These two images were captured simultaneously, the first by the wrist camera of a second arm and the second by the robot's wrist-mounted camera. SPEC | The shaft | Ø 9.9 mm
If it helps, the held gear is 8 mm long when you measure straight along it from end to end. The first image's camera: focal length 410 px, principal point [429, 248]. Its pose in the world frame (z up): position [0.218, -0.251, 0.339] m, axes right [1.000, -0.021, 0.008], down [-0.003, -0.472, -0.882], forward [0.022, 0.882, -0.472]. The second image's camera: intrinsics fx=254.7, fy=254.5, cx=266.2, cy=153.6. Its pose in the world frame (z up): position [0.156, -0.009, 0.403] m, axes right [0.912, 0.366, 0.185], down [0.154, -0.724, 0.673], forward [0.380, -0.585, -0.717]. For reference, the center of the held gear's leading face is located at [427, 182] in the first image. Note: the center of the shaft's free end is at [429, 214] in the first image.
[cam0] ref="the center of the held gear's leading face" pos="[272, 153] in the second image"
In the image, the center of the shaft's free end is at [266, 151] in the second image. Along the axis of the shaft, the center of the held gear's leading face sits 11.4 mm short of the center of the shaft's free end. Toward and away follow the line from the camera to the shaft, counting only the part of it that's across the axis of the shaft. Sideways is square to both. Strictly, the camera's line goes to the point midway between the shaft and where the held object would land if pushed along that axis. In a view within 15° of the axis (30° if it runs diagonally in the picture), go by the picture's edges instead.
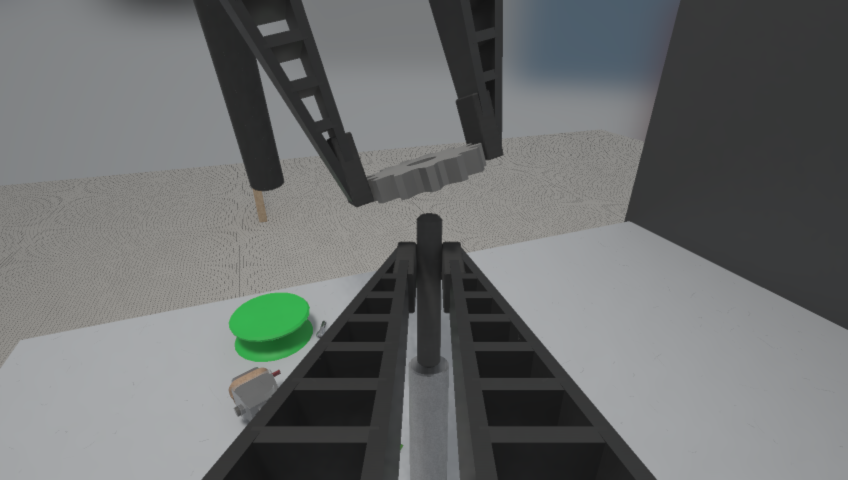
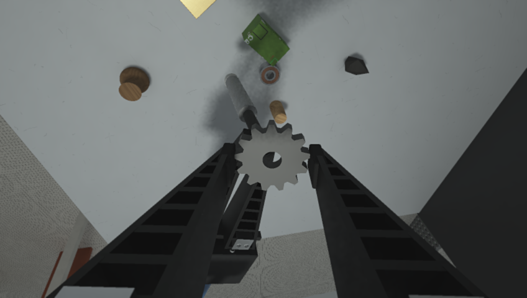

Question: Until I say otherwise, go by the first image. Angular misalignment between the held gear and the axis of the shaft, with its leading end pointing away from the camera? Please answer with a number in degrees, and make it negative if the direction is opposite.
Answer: 1
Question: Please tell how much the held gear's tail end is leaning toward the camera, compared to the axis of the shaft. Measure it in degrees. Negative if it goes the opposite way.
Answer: 1
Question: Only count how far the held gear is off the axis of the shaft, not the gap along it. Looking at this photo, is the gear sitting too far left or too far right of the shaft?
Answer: It's sitting too far left.
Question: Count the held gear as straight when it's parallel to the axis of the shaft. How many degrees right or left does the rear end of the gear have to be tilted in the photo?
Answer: 17° right.
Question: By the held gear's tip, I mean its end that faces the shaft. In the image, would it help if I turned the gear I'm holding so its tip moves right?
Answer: No
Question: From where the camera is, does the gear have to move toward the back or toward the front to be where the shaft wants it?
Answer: front
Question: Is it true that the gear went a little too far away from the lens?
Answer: Yes
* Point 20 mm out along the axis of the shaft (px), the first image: [429, 160]
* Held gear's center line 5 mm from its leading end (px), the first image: [424, 169]
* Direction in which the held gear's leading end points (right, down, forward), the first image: [0.28, 0.91, 0.30]
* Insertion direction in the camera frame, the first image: [0.00, 0.96, 0.29]
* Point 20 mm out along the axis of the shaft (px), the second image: [274, 167]
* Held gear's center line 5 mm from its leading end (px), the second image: [272, 157]
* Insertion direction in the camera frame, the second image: [-0.25, -0.52, 0.82]
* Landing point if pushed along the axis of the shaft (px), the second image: [267, 145]
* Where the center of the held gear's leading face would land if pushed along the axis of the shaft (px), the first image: [427, 212]
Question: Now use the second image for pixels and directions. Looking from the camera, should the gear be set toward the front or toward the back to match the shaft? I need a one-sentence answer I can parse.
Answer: It should be set toward the back.
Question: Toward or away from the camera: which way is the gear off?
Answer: Toward the camera
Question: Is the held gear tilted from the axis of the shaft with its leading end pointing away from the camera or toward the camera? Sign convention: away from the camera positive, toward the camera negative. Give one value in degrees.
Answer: 11
